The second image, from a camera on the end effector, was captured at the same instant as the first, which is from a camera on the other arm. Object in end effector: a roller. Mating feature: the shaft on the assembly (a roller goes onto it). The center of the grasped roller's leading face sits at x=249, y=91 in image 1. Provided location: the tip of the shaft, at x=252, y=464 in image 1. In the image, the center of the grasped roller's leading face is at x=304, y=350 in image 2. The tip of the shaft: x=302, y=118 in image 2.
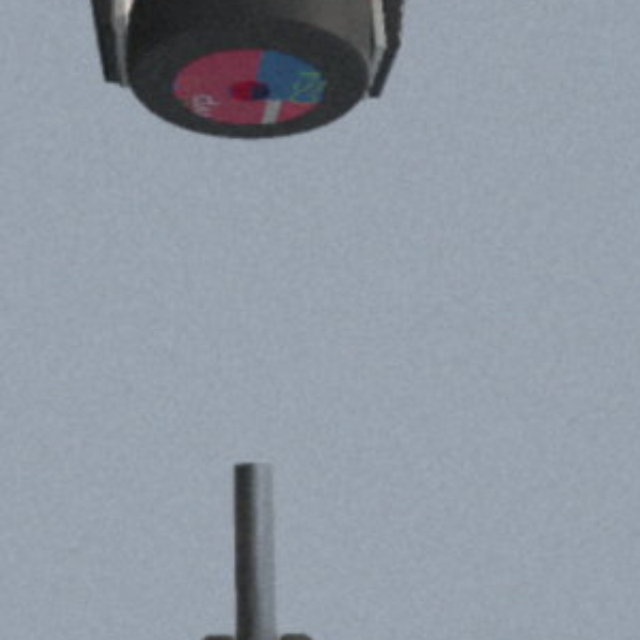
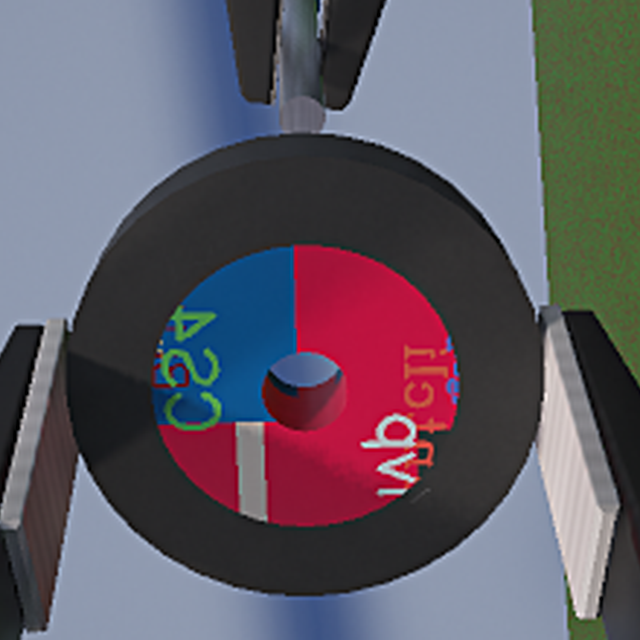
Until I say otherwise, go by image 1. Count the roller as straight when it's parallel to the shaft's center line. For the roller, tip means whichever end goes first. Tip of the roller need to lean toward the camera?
Yes
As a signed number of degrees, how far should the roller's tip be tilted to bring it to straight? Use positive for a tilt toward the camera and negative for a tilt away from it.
+9°
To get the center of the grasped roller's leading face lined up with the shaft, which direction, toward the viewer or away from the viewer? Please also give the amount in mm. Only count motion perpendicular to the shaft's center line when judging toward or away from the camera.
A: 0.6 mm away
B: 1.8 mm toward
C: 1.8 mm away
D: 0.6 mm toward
C
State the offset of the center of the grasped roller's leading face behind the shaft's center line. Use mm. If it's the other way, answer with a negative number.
-1.8
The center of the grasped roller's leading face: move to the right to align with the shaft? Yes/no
No
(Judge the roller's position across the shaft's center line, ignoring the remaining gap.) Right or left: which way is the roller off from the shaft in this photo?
It's off to the right.
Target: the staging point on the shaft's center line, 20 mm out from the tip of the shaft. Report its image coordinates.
x=250, y=357
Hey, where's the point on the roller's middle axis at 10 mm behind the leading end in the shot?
x=249, y=38
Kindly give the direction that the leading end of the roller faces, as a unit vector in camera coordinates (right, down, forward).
[0.00, 1.00, 0.04]
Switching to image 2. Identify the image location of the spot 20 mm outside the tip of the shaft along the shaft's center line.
x=303, y=169
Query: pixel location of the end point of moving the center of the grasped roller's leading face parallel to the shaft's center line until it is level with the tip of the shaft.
x=298, y=107
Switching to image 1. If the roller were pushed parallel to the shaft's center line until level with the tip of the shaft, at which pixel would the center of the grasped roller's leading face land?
x=257, y=463
